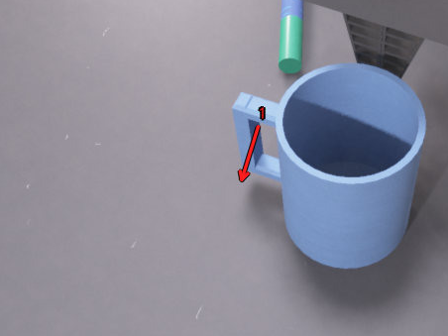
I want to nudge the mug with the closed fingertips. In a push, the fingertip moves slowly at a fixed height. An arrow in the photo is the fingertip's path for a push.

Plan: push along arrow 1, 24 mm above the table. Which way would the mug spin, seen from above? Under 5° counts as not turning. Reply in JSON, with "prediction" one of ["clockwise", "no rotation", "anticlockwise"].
{"prediction": "anticlockwise"}
